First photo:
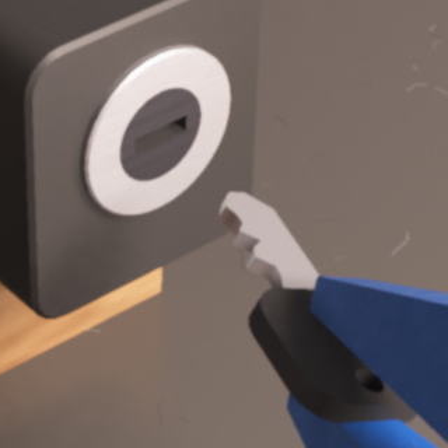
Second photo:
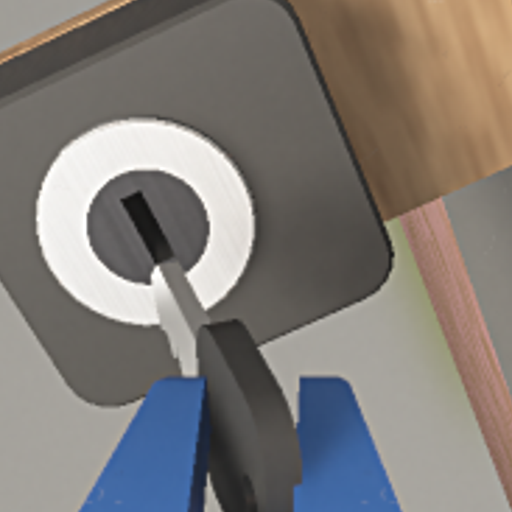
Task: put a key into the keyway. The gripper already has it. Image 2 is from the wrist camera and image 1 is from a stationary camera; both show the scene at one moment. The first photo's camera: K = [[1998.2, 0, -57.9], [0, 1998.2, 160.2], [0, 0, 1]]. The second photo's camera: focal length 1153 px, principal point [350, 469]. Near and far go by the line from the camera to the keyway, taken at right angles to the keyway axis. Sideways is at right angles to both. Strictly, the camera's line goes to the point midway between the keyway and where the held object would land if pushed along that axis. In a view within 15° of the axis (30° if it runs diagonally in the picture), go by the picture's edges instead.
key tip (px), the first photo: [233, 198]
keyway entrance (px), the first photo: [160, 134]
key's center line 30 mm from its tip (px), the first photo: [340, 357]
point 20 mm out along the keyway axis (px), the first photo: [256, 202]
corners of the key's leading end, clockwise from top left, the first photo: [229, 191], [244, 192], [237, 205], [221, 204]
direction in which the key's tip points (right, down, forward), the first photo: [-0.35, -0.65, 0.67]
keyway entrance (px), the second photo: [148, 228]
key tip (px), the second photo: [162, 284]
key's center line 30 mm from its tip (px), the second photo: [247, 452]
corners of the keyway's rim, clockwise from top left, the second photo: [120, 199], [140, 190], [176, 256], [156, 265]
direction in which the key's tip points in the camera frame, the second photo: [-0.38, -0.63, 0.68]
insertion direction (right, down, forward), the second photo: [-0.16, -0.53, 0.83]
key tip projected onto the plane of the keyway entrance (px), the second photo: [160, 230]
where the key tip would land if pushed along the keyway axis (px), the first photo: [155, 143]
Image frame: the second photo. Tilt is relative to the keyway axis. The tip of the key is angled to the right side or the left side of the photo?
It is angled to the left side.
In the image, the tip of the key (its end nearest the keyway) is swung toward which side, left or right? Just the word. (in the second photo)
left
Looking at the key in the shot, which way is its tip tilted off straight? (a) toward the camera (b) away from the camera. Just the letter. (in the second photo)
a
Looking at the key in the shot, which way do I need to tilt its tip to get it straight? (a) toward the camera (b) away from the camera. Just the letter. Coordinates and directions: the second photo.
b
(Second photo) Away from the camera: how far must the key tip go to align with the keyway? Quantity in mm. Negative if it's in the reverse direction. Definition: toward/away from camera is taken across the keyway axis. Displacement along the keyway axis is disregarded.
0
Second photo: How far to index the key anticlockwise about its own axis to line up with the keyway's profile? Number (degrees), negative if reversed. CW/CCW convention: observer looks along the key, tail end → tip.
22.7
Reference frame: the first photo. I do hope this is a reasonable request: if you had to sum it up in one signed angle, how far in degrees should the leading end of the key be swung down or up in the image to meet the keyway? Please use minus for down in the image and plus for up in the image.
-16.2°
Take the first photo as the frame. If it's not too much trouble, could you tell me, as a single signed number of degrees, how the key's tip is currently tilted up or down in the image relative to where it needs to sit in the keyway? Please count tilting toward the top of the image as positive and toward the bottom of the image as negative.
+16.2°
